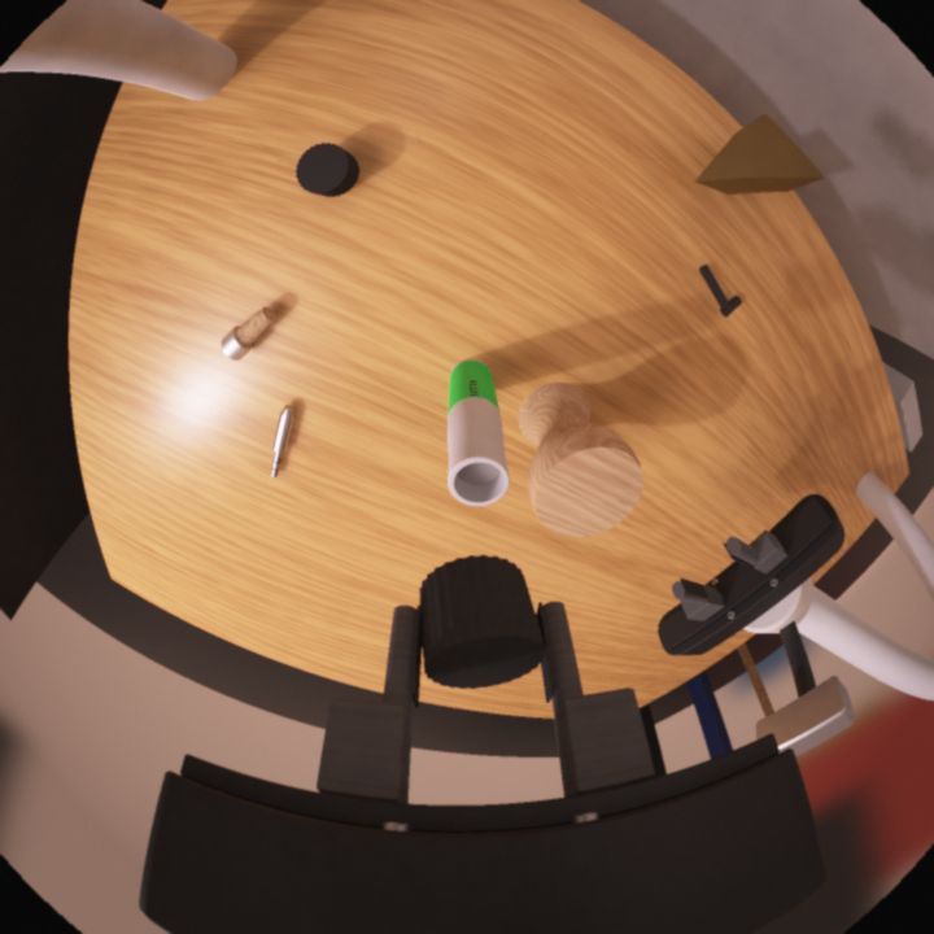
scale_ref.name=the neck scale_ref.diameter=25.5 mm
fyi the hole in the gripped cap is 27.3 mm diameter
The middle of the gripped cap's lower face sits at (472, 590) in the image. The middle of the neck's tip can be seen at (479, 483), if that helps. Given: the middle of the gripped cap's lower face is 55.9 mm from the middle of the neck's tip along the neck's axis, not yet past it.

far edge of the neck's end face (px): (480, 505)
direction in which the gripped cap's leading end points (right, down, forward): [-0.12, -0.55, 0.83]
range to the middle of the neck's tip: 15.5 cm
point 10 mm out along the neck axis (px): (480, 498)
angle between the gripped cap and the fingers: 6°
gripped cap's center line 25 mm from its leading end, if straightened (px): (475, 665)
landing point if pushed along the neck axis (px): (468, 478)
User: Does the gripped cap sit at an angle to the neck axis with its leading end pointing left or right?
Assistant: left
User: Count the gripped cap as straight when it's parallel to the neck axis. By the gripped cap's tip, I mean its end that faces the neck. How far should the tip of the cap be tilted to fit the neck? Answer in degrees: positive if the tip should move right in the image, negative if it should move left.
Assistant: +6°
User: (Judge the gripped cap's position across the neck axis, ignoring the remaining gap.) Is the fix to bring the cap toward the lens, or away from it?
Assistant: Away from the lens, 2.8 mm.
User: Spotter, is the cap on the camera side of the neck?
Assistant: Yes
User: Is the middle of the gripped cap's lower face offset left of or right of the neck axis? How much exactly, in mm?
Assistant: left, 4.1 mm
